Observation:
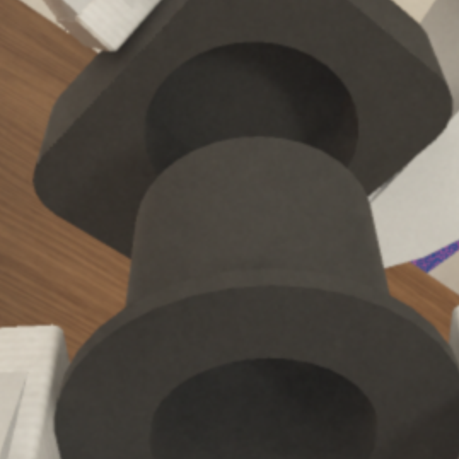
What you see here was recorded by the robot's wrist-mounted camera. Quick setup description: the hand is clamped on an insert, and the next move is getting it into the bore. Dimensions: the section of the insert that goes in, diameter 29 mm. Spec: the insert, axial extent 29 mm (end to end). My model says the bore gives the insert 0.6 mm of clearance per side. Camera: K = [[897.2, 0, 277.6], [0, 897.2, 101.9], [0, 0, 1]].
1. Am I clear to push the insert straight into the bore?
Yes. It's lined up and straight, so slide it straight in.
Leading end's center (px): (255, 234)
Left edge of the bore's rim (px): (144, 141)
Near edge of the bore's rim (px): (247, 41)
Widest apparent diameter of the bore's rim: 214 px
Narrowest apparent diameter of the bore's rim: 176 px
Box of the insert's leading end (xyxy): [135, 136, 372, 319]
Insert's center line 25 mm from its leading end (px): (262, 402)
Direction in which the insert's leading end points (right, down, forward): [-0.05, -0.54, 0.84]
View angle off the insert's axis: 41°
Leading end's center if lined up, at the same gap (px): (257, 231)
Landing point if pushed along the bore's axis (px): (250, 138)
